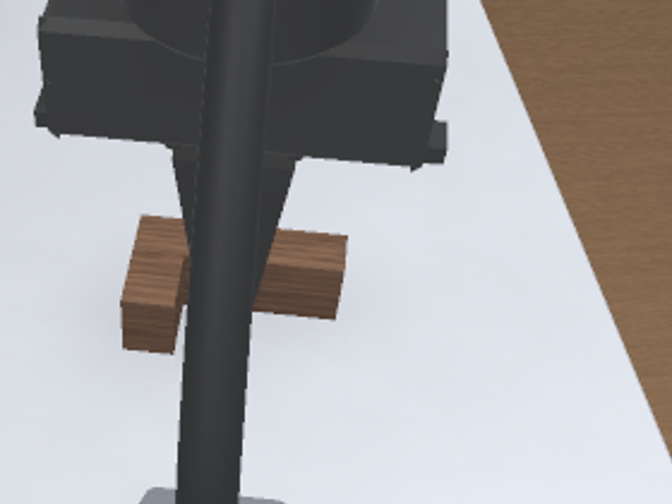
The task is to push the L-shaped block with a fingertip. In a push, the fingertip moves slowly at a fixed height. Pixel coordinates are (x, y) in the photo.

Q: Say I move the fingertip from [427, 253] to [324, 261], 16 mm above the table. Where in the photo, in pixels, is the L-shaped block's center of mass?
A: [217, 276]

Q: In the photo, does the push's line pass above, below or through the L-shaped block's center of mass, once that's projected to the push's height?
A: Through it

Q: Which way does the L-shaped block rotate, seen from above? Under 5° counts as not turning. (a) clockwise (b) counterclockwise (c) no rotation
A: c
